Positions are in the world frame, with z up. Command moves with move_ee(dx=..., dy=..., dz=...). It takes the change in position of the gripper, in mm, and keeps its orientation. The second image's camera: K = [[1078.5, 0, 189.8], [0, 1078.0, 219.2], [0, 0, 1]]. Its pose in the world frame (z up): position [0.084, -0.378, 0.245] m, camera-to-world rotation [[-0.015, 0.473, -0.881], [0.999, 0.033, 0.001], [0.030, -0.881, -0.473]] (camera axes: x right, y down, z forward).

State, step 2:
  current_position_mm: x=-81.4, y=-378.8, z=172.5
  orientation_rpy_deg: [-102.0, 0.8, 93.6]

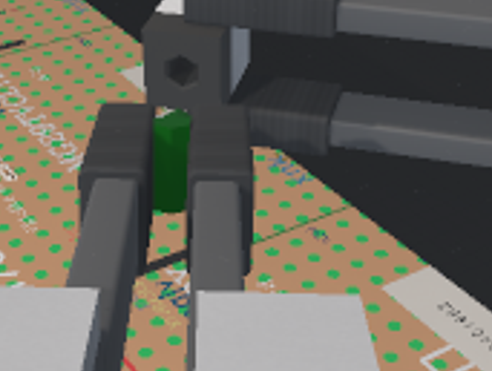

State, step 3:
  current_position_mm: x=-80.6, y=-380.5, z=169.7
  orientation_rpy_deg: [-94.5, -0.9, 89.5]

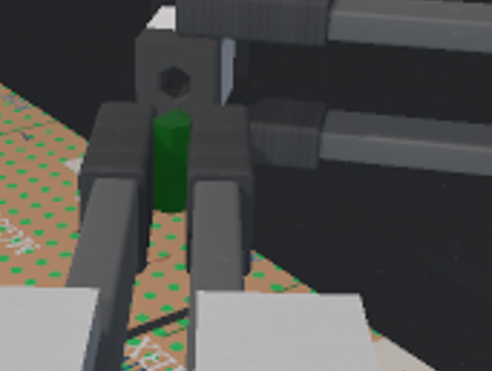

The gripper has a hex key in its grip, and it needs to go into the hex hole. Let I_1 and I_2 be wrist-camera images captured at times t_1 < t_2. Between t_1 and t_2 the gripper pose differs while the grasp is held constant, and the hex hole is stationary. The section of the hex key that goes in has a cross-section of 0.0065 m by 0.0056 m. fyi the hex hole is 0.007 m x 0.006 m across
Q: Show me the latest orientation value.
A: [-94.5, -0.9, 89.5]

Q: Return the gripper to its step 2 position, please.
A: move_ee(dx=-0.8, dy=1.7, dz=2.8)
